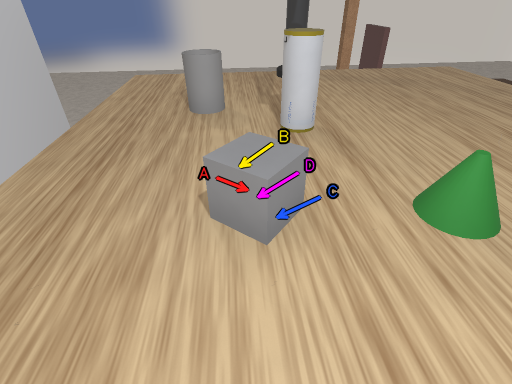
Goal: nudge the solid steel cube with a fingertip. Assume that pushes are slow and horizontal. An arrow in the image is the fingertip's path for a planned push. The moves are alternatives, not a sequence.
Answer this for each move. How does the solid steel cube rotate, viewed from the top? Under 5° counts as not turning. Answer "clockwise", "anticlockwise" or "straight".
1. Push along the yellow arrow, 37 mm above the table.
anticlockwise
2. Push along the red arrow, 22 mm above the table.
straight
